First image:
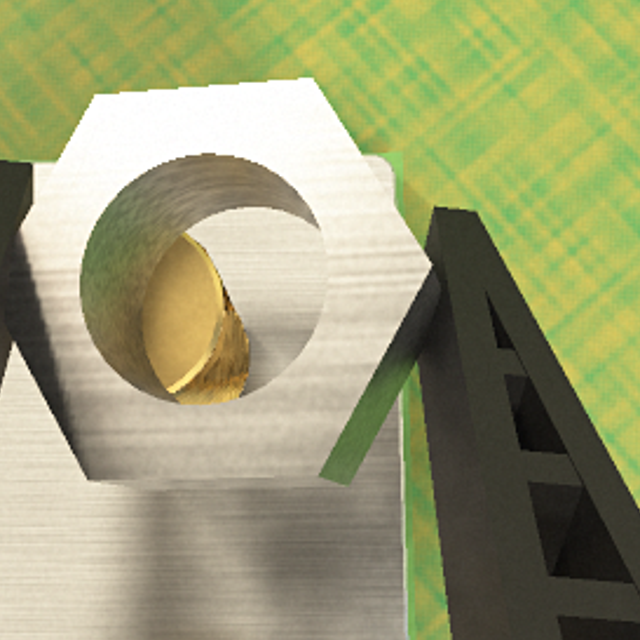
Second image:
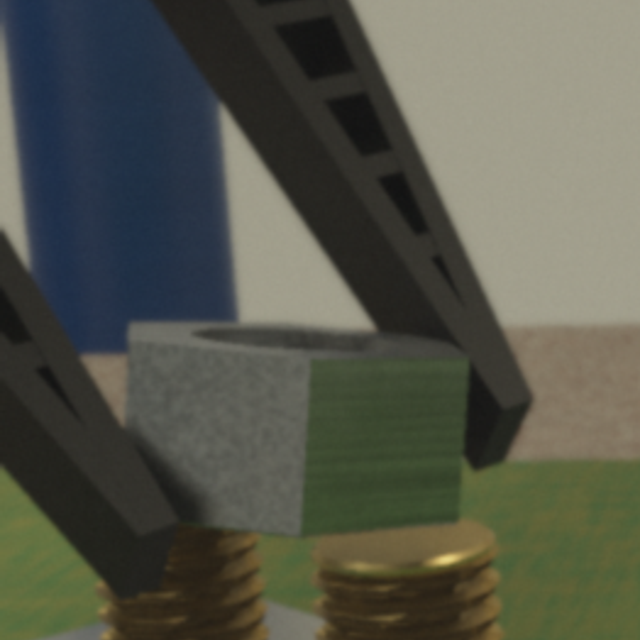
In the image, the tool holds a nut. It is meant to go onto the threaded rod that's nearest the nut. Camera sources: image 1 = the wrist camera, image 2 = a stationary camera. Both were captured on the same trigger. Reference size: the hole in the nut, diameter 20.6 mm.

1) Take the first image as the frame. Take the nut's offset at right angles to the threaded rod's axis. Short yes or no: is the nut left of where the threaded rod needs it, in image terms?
No

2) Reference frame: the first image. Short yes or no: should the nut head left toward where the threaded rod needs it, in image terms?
Yes

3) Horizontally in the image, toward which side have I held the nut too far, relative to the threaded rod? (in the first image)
The right.

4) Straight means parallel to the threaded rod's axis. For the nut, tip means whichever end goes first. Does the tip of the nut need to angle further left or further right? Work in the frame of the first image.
Further left

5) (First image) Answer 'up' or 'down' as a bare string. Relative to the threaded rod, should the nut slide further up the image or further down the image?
up
